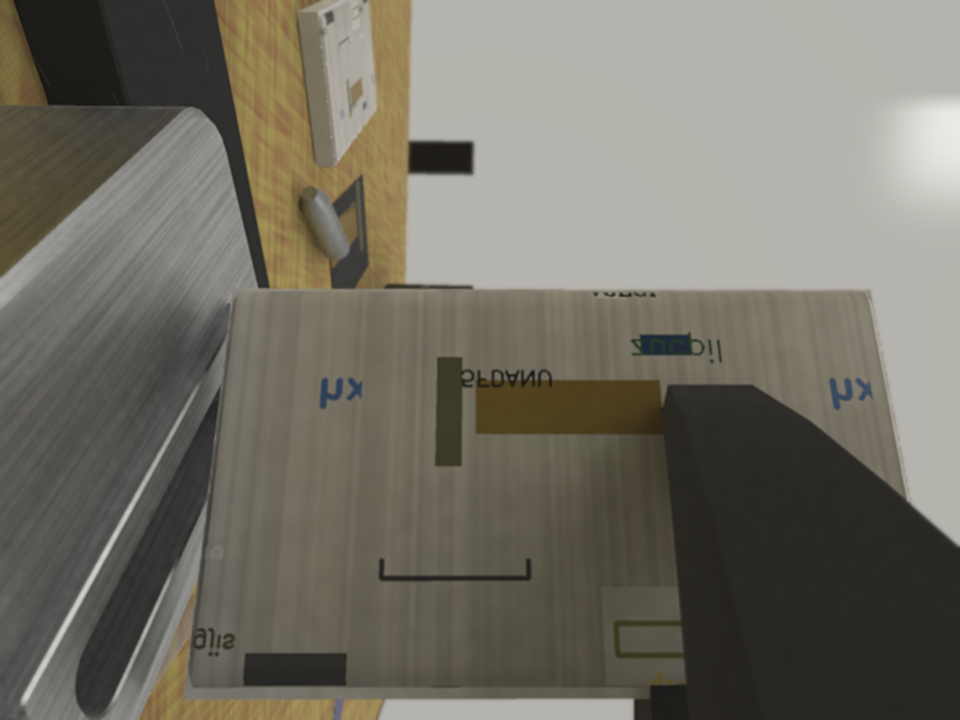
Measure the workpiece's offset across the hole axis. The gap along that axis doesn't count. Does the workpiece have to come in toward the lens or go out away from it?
in
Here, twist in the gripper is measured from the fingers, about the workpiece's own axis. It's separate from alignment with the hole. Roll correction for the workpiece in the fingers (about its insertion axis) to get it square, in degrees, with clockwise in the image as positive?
32°
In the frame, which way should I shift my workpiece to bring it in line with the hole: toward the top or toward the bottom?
bottom
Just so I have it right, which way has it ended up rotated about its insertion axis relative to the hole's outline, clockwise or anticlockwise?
Anticlockwise
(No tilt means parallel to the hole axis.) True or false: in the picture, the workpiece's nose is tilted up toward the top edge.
False
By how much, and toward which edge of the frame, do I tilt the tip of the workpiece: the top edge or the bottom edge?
2° toward the top edge
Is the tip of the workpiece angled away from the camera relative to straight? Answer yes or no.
no
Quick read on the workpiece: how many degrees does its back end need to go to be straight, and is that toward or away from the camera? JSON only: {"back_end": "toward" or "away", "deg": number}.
{"back_end": "toward", "deg": 2}
